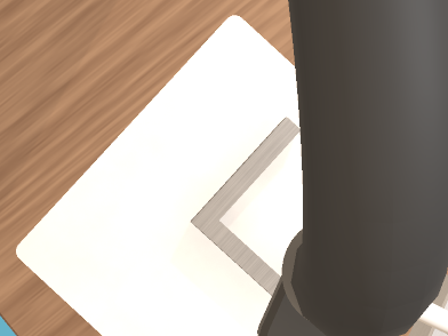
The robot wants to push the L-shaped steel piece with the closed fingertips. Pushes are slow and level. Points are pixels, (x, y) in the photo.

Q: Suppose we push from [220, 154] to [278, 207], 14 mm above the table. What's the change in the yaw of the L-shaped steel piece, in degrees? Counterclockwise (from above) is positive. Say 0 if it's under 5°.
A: -23
